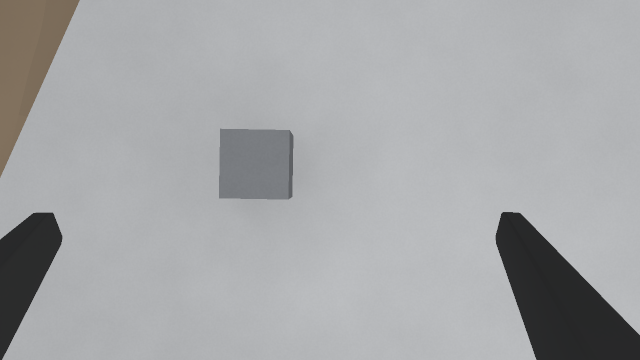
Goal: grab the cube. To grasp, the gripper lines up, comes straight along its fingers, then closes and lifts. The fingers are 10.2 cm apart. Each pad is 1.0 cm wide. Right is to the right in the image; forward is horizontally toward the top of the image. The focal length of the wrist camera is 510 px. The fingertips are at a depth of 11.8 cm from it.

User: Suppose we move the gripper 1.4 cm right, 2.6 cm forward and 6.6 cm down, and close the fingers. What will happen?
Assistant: It's held firmly, and lifts cleanly.
